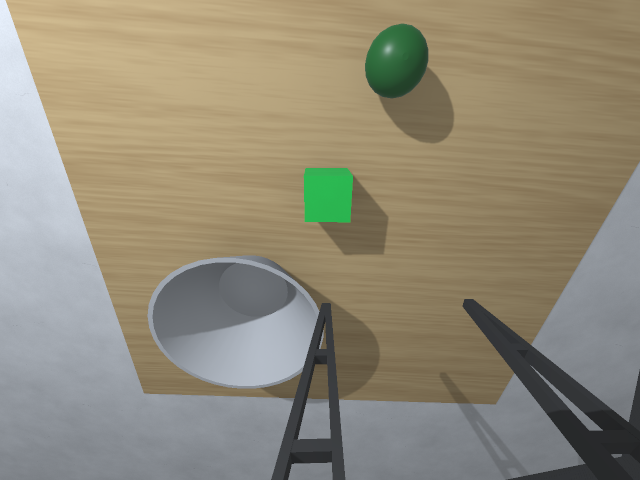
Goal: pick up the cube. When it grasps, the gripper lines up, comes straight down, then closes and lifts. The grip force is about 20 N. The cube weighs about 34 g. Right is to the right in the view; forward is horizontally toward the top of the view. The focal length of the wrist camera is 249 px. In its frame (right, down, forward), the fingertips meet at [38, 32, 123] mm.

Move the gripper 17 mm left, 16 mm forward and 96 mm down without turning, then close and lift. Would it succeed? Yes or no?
No

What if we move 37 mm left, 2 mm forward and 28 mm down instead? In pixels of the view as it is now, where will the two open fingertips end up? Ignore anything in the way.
[265, 272] and [376, 269]

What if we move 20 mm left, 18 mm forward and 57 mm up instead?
[264, 400] and [520, 393]

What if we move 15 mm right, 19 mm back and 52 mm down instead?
[346, 279] and [438, 277]

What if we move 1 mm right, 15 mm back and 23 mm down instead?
[329, 300] and [438, 297]
